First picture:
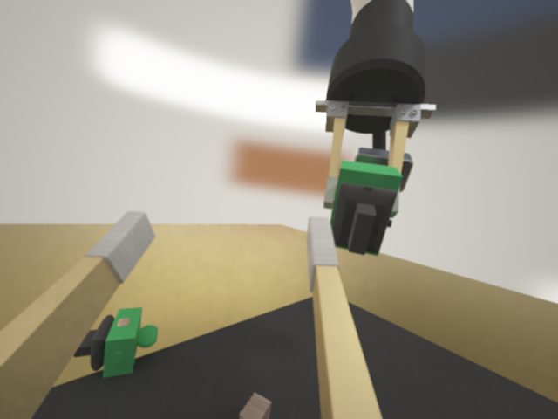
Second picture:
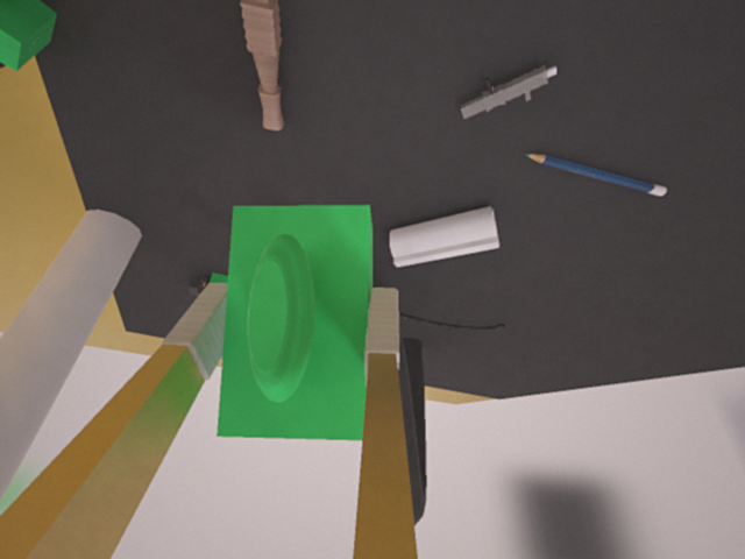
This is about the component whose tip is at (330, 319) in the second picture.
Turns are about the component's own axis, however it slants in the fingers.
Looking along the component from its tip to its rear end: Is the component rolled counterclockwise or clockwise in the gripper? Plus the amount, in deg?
clockwise, 1°
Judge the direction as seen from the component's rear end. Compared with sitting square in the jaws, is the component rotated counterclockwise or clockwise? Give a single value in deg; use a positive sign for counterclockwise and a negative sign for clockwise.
1
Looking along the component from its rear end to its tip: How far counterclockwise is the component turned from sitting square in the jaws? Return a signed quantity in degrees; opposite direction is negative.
1
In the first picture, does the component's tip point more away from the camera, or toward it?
toward
